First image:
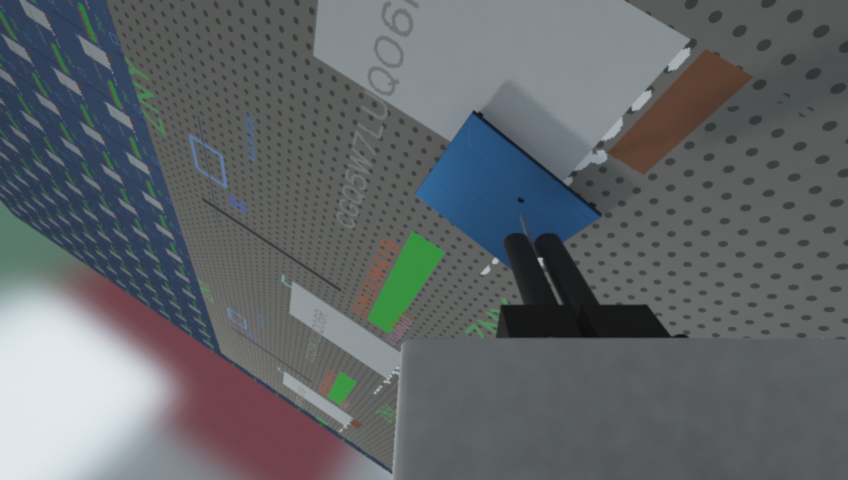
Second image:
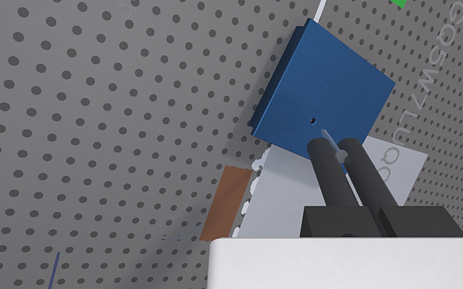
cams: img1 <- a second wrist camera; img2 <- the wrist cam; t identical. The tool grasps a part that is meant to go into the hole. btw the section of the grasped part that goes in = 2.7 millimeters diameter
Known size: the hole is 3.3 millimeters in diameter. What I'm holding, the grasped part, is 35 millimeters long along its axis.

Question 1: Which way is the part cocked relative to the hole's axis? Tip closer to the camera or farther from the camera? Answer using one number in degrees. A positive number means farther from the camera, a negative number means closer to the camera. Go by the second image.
+23
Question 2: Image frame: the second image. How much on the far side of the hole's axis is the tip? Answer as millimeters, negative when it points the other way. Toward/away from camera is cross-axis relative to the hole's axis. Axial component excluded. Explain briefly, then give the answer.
The second image: tip at [321, 129], hole at [313, 121]
The first image: tip at [521, 211], hole at [520, 200]
Let g be the gap along the axis, d the offset away from the second image's camera, and s the offset downward in the second image
s ≈ 2.1 mm
In the second image it looks 5.8 mm out along the axis: 0.69 g + 0.73 d - 0.01 s = 5.8
In the first image it looks 2.6 mm across the axis (right is positive): -0.96 d + 0.29 s = 2.6
Solving: g = 10.6 mm, d = -2.1 mm
So: -2.1
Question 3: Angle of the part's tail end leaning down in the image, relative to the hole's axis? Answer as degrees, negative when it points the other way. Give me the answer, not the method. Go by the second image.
+12
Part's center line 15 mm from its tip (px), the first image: [527, 231]
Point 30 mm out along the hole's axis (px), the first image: [504, 235]
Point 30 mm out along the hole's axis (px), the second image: [352, 138]
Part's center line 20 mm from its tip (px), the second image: [331, 143]
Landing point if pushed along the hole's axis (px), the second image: [309, 123]
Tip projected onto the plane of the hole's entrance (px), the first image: [526, 200]
